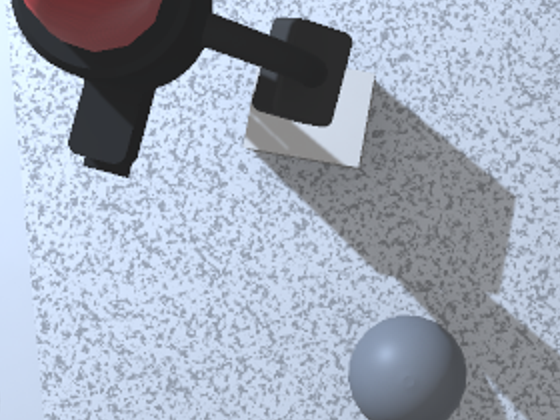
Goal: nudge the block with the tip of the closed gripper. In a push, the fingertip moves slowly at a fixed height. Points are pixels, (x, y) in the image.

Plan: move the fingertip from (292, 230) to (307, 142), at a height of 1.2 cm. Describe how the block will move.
It slides along with almost no turn.

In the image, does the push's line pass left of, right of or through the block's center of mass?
Through it
